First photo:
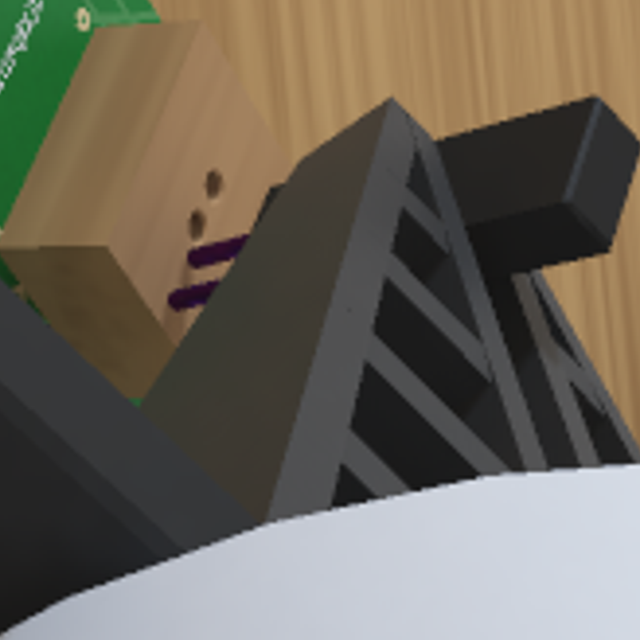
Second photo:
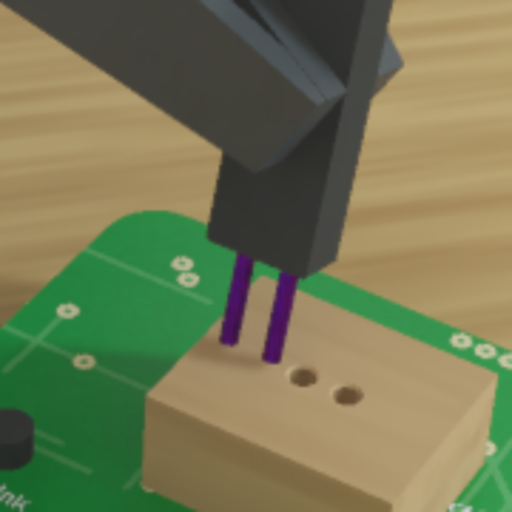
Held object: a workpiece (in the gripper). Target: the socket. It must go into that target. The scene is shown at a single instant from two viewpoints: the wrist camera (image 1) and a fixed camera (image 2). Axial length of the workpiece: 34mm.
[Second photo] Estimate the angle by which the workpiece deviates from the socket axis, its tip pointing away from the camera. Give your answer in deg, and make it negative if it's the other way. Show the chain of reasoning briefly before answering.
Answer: If it were straight, the workpiece would be seen about 49° from end-on
It's seen about 65° from end-on
Its rear end leans 65 - 49 = 16° farther from the camera, so its tip points closer to the camera
So: -16
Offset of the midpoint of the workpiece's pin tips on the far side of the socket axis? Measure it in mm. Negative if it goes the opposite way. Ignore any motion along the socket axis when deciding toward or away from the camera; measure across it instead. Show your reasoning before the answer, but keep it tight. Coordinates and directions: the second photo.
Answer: The second photo: tip at [249, 350], socket at [324, 384]
The first photo: tip at [185, 279], socket at [206, 206]
Let g be the gap along the axis, d the offset away from the second photo's camera, and s the offset to the right in the second photo
s ≈ -5.4 mm
In the second photo it looks 1.8 mm out along the axis: 0.75 g + 0.66 d + 0.01 s = 1.8
In the first photo it looks -1.6 mm out along the axis: 0.86 g - 0.5 d + 0.13 s = -1.6
Solving: g = 0.4 mm, d = 2.4 mm
So: +2.4
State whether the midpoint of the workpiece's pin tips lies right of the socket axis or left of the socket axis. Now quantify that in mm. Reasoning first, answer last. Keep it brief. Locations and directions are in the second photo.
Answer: Tip at [249, 350], socket at [324, 384]
Gap along the axis ≈ 0.4 mm
Pushed straight in, it lands at [249, 355]
Its miss has a component of 77.4 px left
Scale that way ≈ 14.32 px/mm
Offset = 77.4 / 14.32 = 5.4 mm
So: 5.4 mm left
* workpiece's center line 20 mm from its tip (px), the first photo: [415, 220]
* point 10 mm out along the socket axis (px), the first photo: [339, 202]
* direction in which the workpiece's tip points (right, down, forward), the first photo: [-0.67, 0.30, 0.68]
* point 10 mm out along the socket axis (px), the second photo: [335, 274]
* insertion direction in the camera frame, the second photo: [-0.11, 0.75, 0.65]
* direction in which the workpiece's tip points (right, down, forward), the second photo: [-0.22, 0.88, 0.42]
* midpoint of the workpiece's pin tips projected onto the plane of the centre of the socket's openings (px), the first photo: [180, 279]
